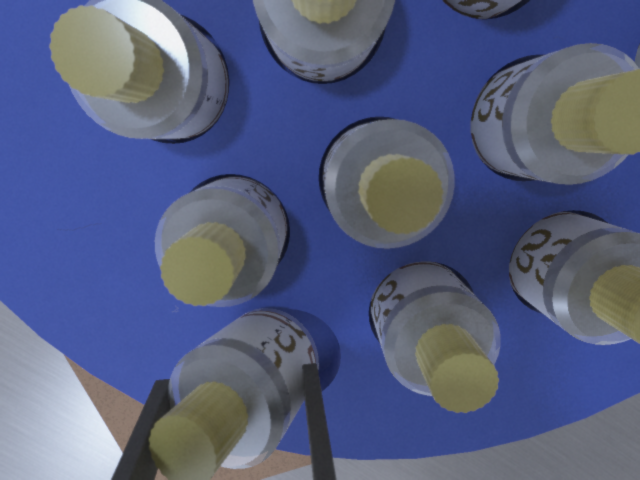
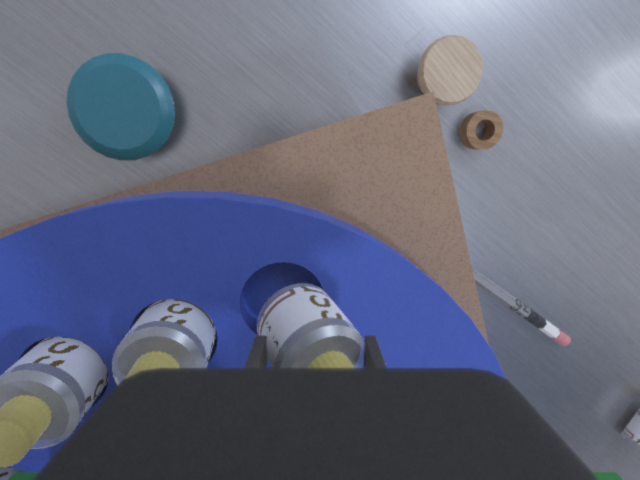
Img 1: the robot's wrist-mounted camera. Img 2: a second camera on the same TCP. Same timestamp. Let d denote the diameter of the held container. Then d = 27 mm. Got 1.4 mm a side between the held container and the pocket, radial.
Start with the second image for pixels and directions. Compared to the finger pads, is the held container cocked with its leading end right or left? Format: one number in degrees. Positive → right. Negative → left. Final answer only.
-22
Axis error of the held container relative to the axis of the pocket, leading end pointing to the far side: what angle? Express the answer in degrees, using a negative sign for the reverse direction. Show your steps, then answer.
Leading end at (294, 316)
20 mm back along its center line: (315, 351)
If it were straight, that would be at (297, 345)
The difference has a component of 9.5 px to the far side
At about 3.06 px/mm, that's 9.5 / 3.06 = 3.1 mm
Its rear end leans asin(3.1 / 20) = 9° that way, so its leading end points to the near side
So: -9
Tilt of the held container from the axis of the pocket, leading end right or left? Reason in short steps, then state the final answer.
Leading end at (294, 316)
20 mm back along its center line: (315, 351)
If it were straight, that would be at (297, 345)
The difference has a component of 17.7 px right
At about 3.39 px/mm, that's 17.7 / 3.39 = 5.2 mm
Its rear end leans asin(5.2 / 20) = 15° that way, so its leading end points left
So: Left
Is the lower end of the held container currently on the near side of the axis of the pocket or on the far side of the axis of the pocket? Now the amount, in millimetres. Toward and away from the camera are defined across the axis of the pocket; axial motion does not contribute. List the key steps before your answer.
The second image: leading end at (294, 316), pocket at (282, 302)
The first image: leading end at (273, 353), pocket at (289, 356)
Let g be the gap along the axis, d the offset away from the second image's camera, and s the offset to the right in the second image
s ≈ 3.5 mm
In the second image it looks 4.7 mm out along the axis: 0.39 g + 0.92 d - 0.03 s = 4.7
In the first image it looks -0.3 mm out along the axis: 0.53 g - 0.82 d + 0.21 s = -0.3
Solving: g = 3.7 mm, d = 3.7 mm
So: 3.7 mm to the far side
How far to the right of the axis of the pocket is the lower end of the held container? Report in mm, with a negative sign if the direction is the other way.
3.5
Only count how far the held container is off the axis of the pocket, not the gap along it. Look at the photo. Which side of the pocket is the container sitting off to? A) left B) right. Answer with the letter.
B
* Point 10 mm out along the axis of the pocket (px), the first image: (286, 378)
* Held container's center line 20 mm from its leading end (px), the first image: (239, 390)
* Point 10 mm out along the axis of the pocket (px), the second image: (283, 315)
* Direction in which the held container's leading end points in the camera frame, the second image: [-0.37, -0.34, 0.87]
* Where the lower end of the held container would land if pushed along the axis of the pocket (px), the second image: (293, 311)
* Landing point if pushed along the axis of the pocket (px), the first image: (275, 346)
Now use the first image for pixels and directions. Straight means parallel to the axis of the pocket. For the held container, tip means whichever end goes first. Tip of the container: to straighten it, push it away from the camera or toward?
Toward
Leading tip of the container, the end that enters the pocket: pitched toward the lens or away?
Away
